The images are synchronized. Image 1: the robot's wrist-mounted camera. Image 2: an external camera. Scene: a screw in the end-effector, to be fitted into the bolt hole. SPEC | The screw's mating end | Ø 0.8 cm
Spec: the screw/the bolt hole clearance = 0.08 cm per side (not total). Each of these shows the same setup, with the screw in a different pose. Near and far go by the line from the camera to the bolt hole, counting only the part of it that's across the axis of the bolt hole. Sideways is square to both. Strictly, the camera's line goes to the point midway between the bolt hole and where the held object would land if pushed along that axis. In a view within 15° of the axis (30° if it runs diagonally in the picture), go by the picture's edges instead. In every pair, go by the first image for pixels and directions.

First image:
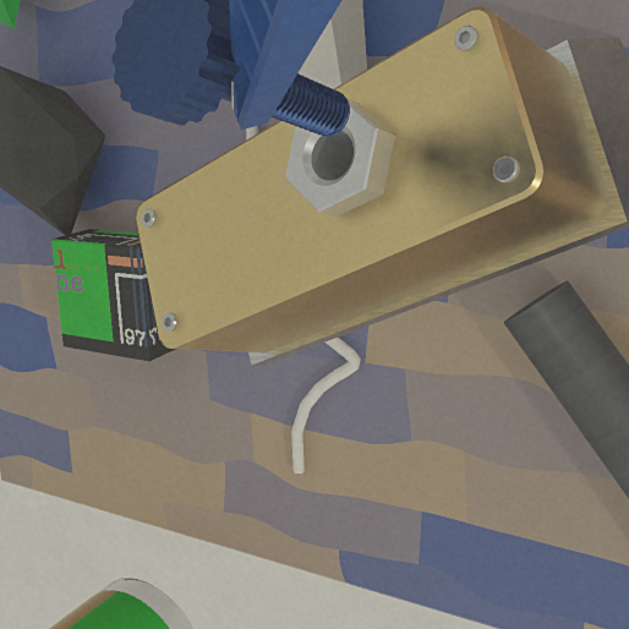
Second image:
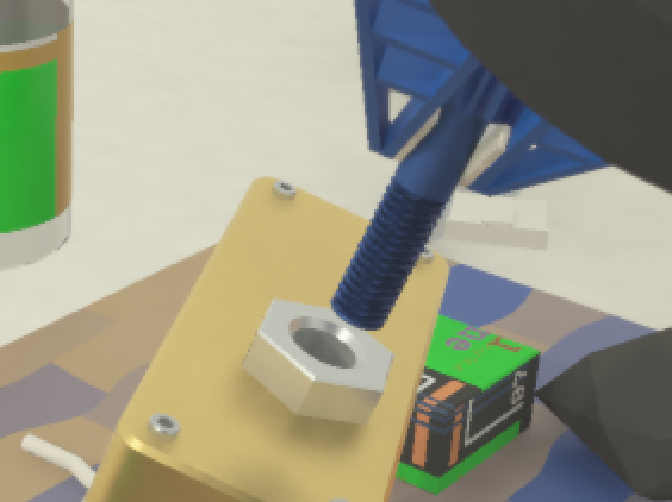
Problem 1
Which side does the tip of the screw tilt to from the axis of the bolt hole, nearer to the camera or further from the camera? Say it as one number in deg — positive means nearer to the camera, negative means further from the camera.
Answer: 0
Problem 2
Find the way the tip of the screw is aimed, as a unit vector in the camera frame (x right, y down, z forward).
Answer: [0.65, 0.05, 0.76]
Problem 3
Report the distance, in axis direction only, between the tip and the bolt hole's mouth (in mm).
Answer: 10.2 mm

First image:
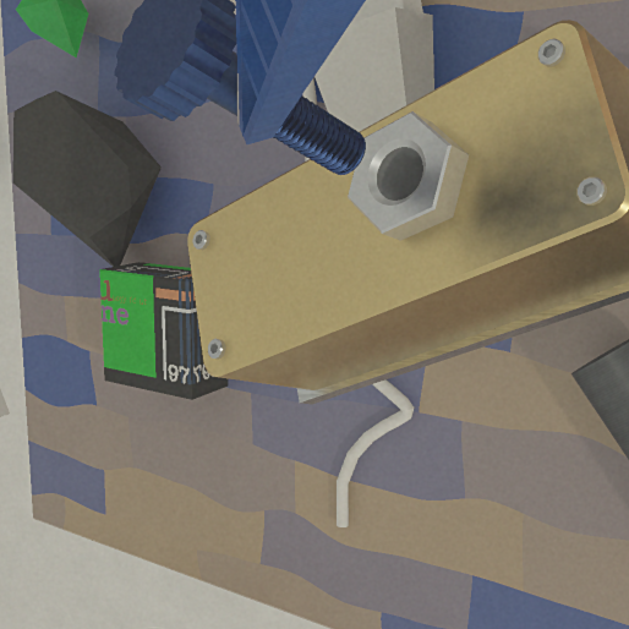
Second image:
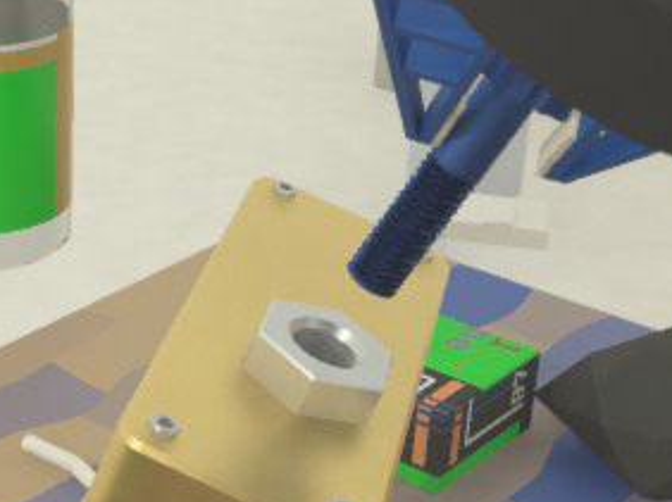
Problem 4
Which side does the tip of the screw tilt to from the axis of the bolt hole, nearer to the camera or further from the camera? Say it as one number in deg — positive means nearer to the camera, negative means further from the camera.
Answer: +8
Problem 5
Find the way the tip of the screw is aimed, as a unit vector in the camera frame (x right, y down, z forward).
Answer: [0.72, 0.27, 0.64]
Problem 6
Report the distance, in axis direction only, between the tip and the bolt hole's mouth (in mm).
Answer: 10.3 mm

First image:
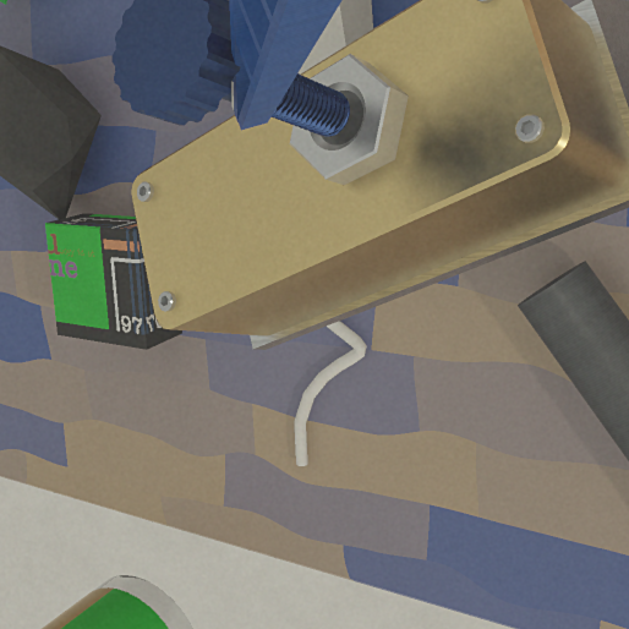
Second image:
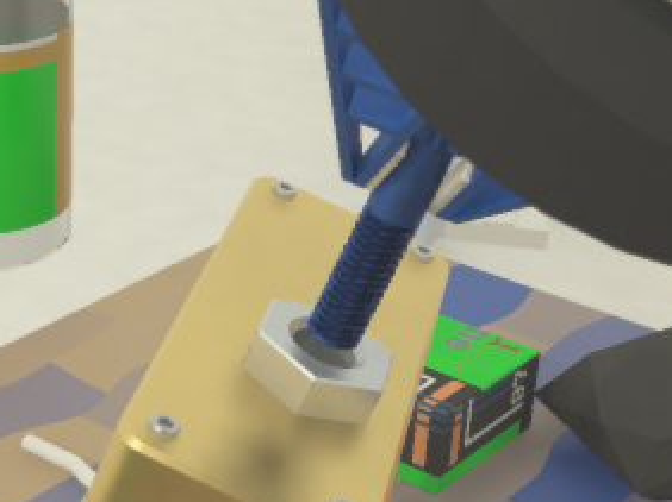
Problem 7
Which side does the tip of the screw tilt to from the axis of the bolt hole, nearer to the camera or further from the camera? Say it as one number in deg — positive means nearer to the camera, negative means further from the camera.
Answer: 0
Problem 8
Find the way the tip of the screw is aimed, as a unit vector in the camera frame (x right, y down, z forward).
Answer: [0.65, 0.05, 0.76]
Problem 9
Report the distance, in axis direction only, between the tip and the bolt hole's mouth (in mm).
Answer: 1.4 mm
